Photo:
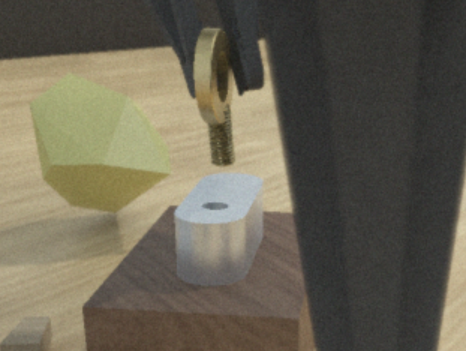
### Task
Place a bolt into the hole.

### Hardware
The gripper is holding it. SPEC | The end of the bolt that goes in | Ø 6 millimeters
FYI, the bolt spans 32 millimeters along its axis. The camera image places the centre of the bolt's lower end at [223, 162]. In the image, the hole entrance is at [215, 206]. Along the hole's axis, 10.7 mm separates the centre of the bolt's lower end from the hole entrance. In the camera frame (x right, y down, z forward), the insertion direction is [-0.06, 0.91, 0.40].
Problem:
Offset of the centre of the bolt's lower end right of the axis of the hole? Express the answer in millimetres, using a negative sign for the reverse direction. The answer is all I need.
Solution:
+2.2
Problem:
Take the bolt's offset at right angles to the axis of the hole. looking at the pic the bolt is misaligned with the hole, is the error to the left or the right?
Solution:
to the right
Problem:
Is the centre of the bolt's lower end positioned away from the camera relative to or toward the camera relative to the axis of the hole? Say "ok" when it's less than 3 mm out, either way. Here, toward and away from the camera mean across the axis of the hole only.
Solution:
ok
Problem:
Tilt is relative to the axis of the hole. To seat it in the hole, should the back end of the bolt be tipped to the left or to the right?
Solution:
right
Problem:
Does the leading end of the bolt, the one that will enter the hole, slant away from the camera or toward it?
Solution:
away
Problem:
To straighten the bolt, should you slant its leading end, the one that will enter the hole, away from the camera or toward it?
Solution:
toward
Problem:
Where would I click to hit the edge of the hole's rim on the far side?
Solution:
[215, 202]
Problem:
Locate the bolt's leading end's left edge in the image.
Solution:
[211, 162]
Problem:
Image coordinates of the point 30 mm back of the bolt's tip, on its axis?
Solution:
[211, 37]
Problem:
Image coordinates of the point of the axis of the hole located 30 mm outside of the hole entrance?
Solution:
[212, 81]
